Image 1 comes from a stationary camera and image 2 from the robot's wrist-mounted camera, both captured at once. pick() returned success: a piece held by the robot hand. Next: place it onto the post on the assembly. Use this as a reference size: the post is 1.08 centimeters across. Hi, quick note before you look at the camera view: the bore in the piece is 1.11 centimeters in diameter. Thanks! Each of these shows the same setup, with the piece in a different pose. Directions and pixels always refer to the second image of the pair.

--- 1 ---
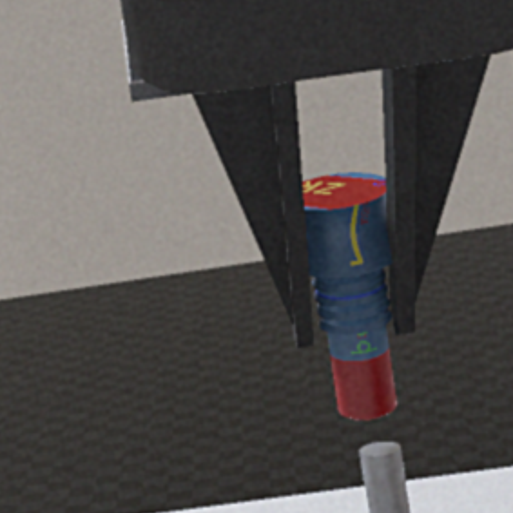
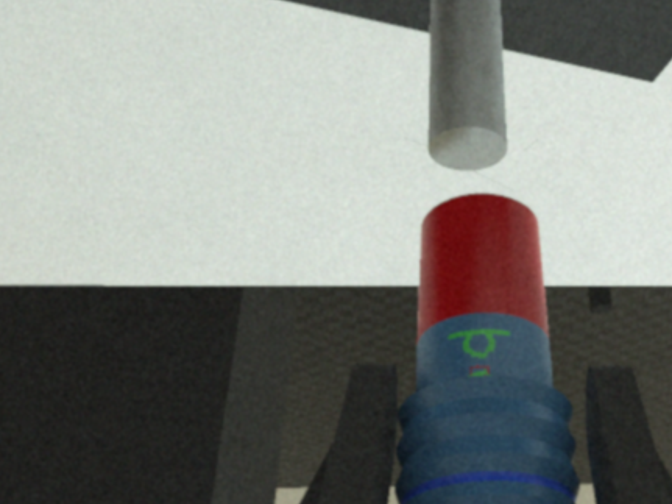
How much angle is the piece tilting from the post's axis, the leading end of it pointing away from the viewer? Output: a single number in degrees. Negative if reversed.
7.6
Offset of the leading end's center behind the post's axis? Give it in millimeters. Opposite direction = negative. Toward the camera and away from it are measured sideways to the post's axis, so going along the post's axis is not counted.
1.0
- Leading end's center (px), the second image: (479,228)
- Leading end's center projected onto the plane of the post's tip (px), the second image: (477,153)
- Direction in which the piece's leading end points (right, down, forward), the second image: [-0.03, -0.72, 0.70]

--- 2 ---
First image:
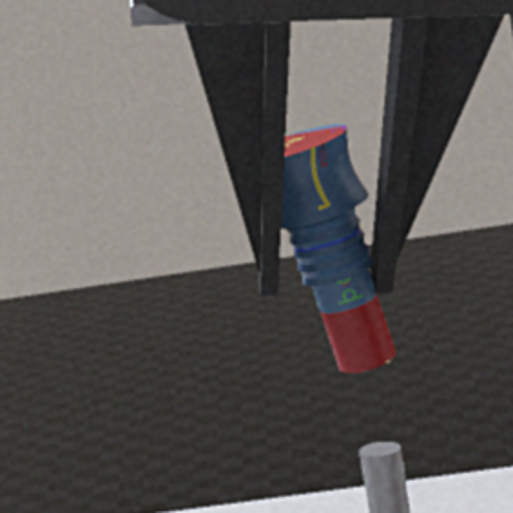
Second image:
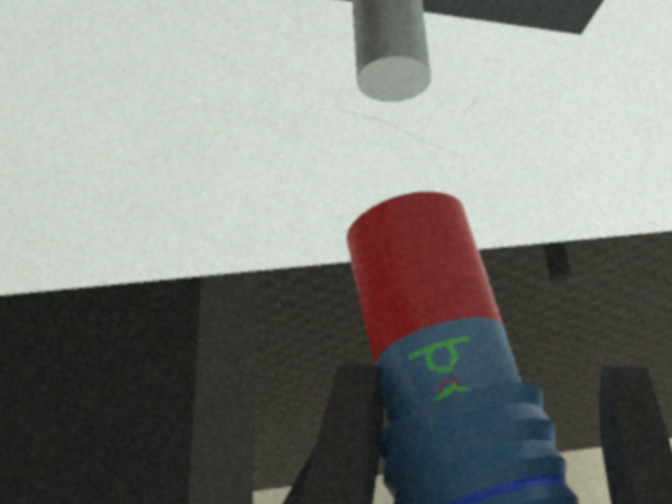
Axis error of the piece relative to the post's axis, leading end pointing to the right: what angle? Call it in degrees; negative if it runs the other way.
-9.1
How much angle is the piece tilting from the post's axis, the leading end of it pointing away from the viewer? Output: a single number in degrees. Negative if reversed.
0.7
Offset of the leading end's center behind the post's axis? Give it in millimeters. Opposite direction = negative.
-2.9
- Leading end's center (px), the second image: (405,223)
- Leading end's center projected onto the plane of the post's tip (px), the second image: (391,68)
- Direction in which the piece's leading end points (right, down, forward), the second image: [-0.29, -0.78, 0.56]

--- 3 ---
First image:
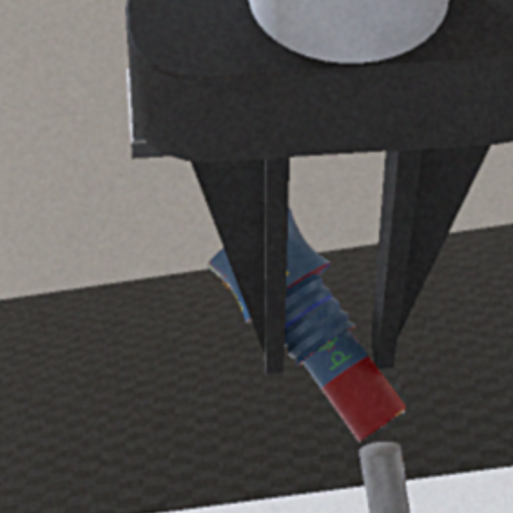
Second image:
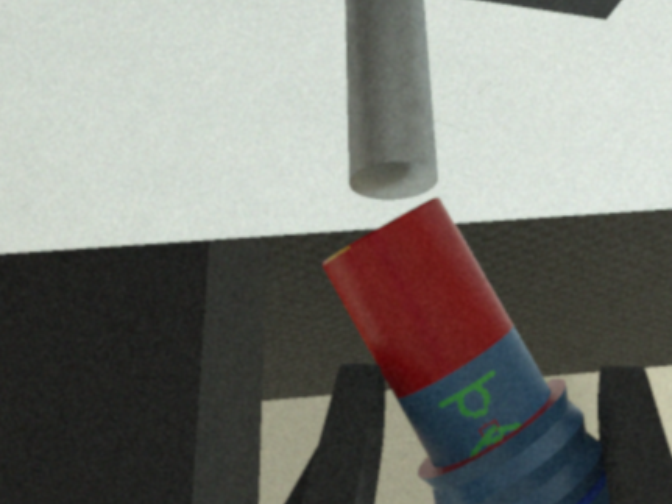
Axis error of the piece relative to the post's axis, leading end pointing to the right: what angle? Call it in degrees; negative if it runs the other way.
-26.7
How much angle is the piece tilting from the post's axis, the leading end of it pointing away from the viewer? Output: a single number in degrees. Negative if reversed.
-20.2
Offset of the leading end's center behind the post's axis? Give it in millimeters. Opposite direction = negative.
-2.3
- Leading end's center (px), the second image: (381,229)
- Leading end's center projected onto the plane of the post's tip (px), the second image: (378,174)
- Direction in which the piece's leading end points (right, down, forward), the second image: [-0.50, -0.86, 0.11]

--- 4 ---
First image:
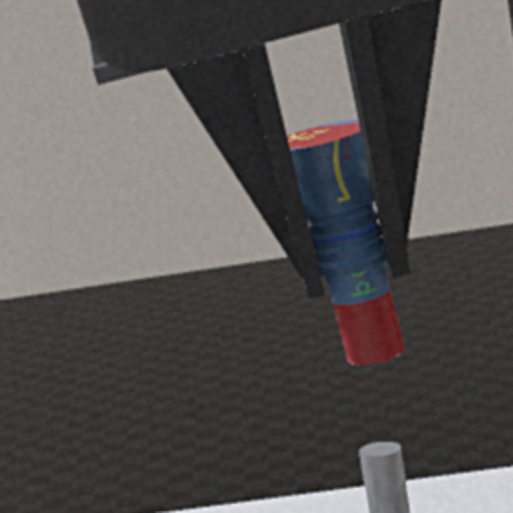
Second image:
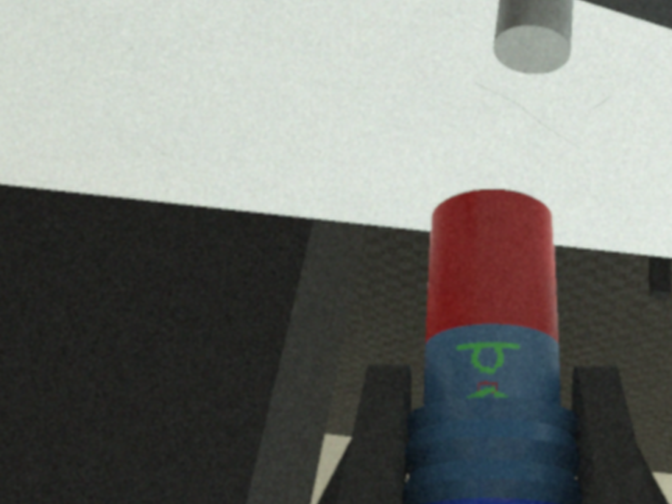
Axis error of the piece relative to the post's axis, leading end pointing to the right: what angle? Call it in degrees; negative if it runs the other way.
-5.5
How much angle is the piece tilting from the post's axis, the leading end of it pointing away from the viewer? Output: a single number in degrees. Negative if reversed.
0.4
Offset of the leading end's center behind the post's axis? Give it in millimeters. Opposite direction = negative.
3.4
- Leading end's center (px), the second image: (491,217)
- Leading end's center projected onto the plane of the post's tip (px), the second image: (508,63)
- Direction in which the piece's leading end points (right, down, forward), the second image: [0.01, -0.82, 0.58]

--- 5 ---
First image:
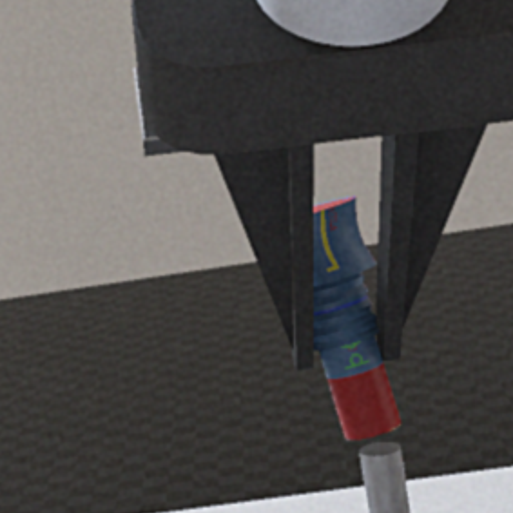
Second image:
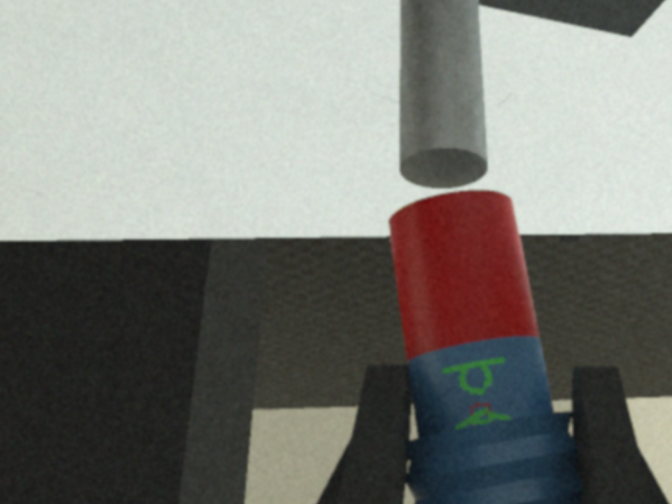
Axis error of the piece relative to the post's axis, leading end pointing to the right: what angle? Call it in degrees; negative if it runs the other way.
-7.4
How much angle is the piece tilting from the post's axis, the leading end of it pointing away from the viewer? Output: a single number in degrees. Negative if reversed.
-8.1
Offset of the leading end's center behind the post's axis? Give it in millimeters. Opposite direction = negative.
2.4
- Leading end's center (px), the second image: (450,210)
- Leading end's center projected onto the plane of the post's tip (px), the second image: (449,177)
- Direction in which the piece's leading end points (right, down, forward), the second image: [-0.17, -0.91, 0.39]

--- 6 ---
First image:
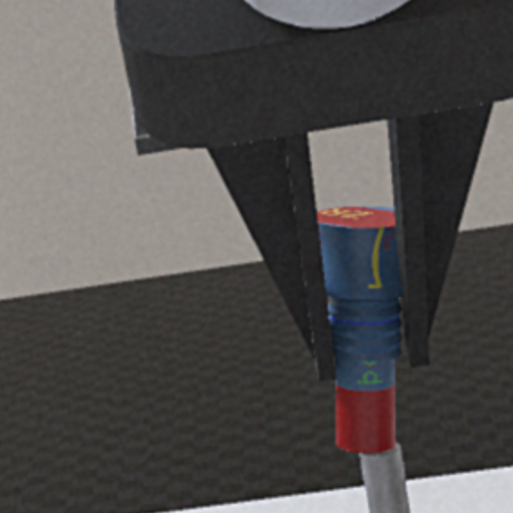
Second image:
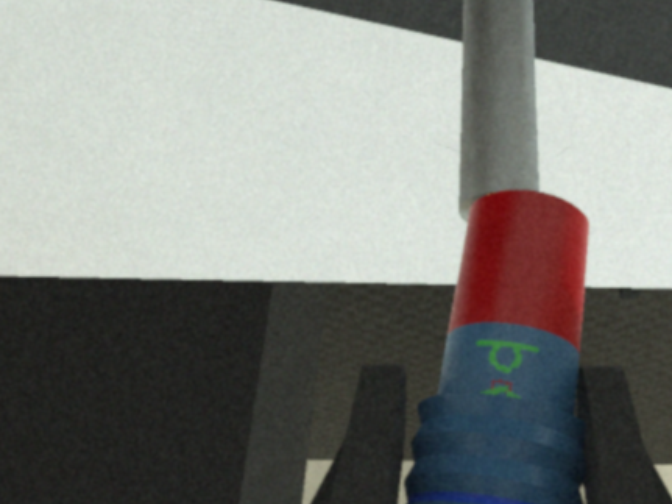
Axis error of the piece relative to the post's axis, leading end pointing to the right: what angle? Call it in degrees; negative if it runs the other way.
7.9
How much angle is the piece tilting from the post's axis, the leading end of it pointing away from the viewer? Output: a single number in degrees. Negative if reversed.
0.6
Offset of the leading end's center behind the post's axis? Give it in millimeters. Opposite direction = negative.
-3.8
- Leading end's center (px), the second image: (529,219)
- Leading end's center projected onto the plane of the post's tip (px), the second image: (528,197)
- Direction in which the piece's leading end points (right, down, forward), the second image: [0.14, -0.81, 0.57]
